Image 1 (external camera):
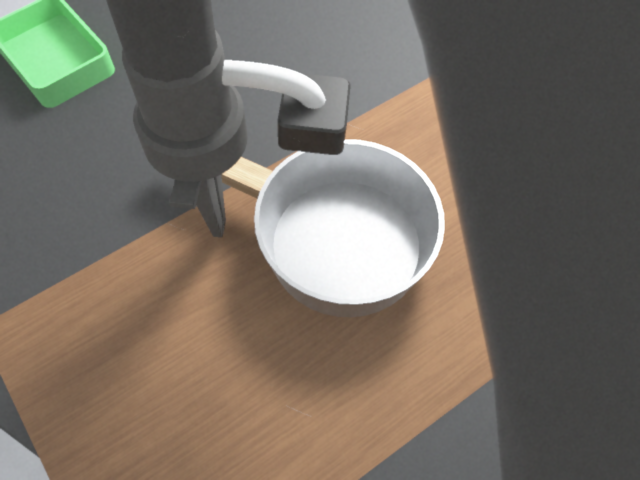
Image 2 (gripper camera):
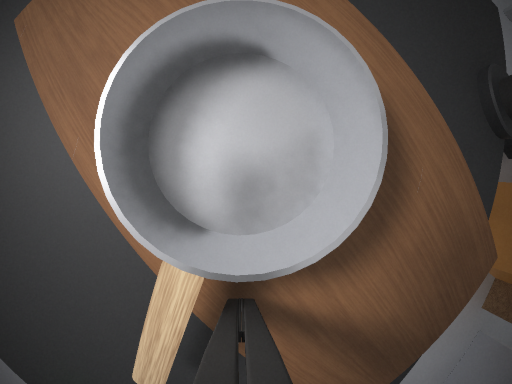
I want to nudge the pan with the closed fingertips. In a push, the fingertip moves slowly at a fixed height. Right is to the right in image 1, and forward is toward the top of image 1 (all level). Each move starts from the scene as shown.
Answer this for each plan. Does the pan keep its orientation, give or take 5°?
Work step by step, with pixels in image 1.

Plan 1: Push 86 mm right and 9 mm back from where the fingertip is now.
Center of mass: (340, 232)
Path: (219, 228) to (320, 238)
Looking along the push, its line passes 2 mm right of the center of mass.
That leaves almost no lever to turn it.
Answer: Yes.

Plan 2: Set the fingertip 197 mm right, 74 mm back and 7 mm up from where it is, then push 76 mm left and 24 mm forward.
Center of mass: (340, 232)
Path: (462, 307) to (364, 279)
Looking along the push, its line passes 34 mm left of the center of mass.
Pushing on the left turns it clockwise.
Answer: No.

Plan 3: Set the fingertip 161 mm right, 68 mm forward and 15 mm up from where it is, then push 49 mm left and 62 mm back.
Center of mass: (340, 232)
Path: (406, 154) to (352, 215)
Looking along the push, its line passes 1 mm right of the center of mass.
That leaves almost no lever to turn it.
Answer: Yes.
